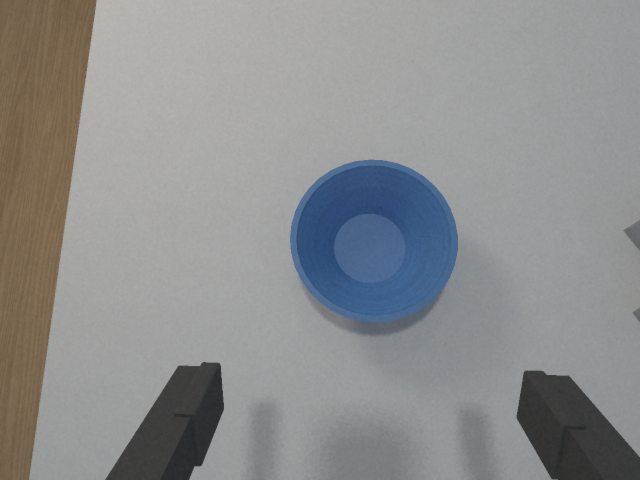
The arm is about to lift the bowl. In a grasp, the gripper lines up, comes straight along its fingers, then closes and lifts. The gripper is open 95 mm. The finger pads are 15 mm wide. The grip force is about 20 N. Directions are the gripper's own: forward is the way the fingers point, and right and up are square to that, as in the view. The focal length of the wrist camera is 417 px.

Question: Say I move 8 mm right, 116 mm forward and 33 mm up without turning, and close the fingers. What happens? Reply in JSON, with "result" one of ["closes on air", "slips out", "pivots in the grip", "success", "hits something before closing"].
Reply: {"result": "success"}

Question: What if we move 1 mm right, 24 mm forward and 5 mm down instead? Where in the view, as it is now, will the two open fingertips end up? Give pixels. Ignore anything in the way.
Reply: [243, 358] and [495, 365]

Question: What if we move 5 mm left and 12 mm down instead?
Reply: [210, 416] and [498, 425]

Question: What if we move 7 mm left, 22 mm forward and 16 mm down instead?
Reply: [222, 385] and [470, 391]

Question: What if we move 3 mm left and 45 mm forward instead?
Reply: [244, 320] and [468, 324]
